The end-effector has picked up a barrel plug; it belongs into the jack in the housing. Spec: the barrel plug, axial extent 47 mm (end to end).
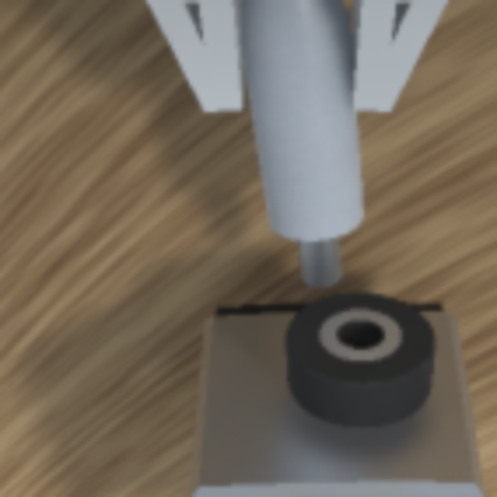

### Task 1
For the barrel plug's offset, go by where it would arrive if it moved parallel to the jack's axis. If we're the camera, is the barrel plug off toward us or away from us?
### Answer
away from us

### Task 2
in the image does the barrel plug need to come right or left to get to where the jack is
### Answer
right

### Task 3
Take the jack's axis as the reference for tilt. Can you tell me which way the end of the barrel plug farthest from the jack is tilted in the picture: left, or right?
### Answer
Left

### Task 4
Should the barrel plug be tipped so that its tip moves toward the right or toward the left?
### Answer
Its tip should move toward the left.
